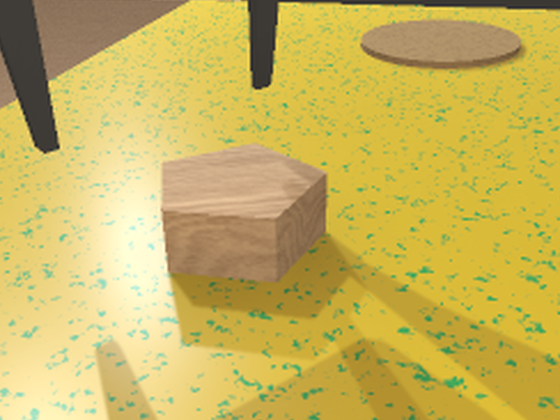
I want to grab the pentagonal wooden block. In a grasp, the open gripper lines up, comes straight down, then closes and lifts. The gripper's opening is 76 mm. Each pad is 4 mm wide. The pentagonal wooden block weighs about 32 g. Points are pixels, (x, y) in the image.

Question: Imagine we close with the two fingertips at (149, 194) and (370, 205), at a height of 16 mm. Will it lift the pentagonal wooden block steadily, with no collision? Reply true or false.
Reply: true
